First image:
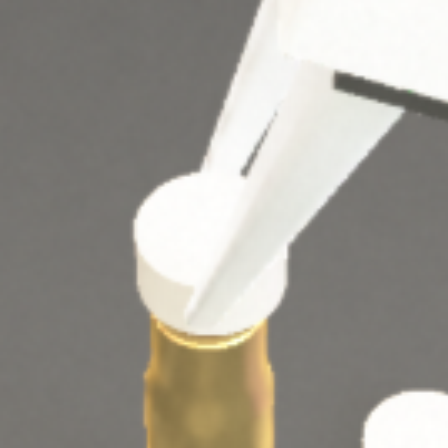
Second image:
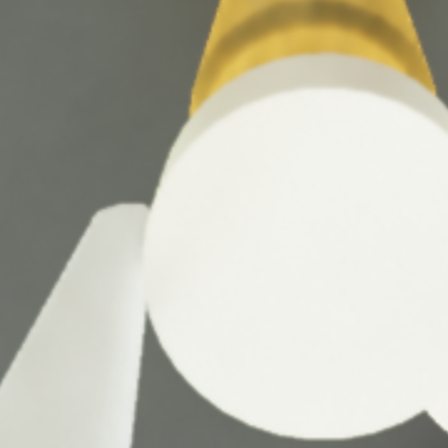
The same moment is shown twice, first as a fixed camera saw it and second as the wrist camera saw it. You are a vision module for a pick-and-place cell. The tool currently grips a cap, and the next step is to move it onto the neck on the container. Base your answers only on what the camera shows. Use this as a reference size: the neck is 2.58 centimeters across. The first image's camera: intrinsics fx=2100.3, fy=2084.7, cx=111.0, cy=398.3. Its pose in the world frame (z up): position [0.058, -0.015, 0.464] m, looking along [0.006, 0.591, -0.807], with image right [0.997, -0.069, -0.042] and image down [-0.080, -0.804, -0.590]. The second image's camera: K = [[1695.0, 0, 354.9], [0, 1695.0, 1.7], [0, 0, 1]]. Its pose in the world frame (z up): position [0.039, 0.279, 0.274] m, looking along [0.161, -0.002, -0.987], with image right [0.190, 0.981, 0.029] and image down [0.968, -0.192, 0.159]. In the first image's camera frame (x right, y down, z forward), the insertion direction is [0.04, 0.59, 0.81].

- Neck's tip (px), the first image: (208, 300)
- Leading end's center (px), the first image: (211, 278)
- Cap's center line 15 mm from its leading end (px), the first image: (211, 233)
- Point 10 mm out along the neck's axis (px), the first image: (208, 271)
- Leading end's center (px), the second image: (322, 214)
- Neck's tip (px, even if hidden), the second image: (315, 188)
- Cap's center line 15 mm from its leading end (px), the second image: (324, 261)
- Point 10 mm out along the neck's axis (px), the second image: (316, 216)
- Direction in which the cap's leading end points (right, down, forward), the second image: [-0.03, -0.16, 0.99]
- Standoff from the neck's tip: 7 mm
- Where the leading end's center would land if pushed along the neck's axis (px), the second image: (322, 194)
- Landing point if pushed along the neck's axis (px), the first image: (211, 298)

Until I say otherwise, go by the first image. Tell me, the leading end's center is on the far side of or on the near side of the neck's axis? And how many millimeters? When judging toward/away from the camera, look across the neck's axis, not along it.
Far side, 1 mm
